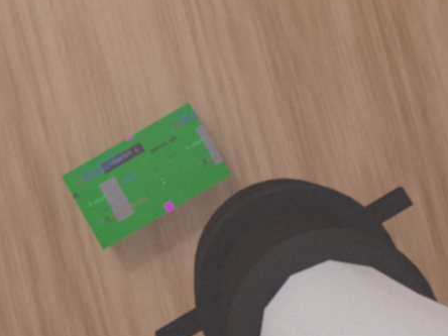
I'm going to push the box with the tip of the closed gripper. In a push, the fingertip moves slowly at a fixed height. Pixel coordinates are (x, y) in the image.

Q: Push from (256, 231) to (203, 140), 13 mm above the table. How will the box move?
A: It slides, and turns counterclockwise by about 30° (seen from above).
